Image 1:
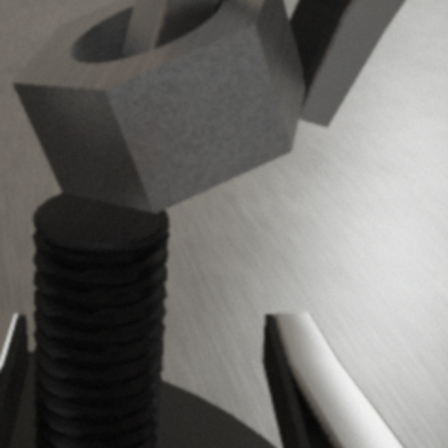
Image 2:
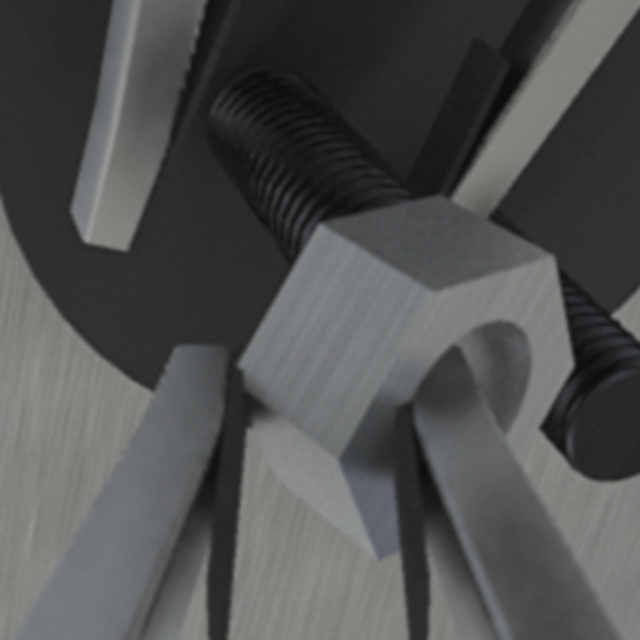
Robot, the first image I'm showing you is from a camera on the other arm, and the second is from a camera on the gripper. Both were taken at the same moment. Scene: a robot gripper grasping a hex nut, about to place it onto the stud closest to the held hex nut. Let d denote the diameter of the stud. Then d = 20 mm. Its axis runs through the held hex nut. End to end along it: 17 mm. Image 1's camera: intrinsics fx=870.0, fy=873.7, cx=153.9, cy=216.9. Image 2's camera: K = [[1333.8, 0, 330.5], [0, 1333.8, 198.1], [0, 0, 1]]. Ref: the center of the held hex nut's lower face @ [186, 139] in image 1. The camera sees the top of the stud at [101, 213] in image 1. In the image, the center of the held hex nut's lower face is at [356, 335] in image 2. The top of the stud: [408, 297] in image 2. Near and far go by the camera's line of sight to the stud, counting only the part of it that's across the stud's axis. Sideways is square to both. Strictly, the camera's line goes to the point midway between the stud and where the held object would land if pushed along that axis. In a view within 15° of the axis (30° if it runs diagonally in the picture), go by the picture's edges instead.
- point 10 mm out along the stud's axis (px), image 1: [103, 146]
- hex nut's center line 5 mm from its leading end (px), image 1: [174, 107]
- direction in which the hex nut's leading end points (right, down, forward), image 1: [0.33, 0.81, 0.48]
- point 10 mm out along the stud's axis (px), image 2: [441, 337]
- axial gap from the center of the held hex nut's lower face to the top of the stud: 10.9 mm
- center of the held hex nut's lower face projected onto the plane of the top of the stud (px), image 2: [324, 290]
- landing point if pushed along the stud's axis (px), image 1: [181, 211]
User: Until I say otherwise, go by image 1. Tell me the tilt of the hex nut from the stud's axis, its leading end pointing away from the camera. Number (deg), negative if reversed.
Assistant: 5
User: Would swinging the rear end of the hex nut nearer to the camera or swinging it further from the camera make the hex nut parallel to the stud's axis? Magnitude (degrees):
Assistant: further, 5°
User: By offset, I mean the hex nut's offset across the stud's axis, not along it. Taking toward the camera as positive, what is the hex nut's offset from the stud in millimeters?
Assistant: -1.7 mm
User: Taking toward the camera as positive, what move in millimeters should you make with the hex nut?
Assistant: 1.7 mm
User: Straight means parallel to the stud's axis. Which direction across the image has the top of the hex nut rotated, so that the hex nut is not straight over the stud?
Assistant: Left
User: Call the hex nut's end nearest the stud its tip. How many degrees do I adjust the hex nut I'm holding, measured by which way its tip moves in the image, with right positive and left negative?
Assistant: -22°
